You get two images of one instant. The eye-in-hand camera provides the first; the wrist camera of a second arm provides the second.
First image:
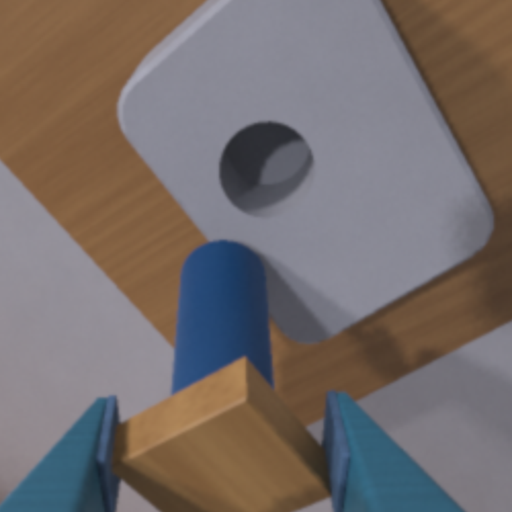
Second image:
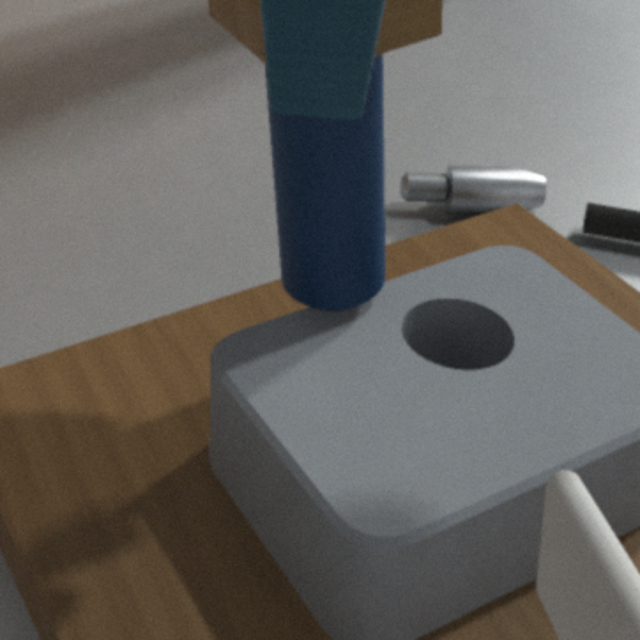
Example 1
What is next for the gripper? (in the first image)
Swing the held peg's rear end 4° left and 5° towards the camera, pivoting on its tip. Move the held peg 8.1 mm right and 26.2 mm towards the camera. Then guide it straight in.
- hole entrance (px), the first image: (266, 171)
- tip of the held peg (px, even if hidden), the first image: (223, 274)
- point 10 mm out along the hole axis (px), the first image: (265, 187)
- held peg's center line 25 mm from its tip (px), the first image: (222, 333)
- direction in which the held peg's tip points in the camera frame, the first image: [0.01, -0.70, 0.71]
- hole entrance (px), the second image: (457, 332)
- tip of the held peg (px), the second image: (333, 283)
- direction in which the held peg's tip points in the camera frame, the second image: [0.08, 0.83, 0.56]
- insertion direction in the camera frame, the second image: [-0.02, 0.86, 0.52]
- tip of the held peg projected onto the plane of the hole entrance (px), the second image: (333, 288)
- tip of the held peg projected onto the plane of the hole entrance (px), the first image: (223, 271)
